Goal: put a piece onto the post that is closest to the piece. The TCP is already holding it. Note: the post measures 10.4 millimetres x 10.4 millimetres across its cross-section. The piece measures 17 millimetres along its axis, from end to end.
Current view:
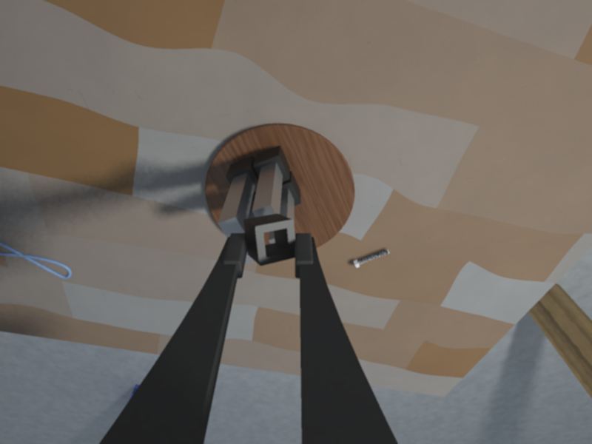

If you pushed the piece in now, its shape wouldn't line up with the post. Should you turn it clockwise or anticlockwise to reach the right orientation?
Turn it anticlockwise.

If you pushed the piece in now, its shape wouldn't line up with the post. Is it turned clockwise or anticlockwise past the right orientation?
It's turned clockwise past it.

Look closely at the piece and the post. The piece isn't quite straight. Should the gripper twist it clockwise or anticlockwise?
anticlockwise

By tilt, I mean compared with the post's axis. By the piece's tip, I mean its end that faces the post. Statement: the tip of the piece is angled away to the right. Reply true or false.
false

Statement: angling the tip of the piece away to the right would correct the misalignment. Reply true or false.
true

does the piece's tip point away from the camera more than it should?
yes

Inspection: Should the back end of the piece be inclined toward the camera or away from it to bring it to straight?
The back end should be inclined 26° away from the camera.

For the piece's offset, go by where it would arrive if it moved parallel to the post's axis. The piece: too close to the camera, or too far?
Too far
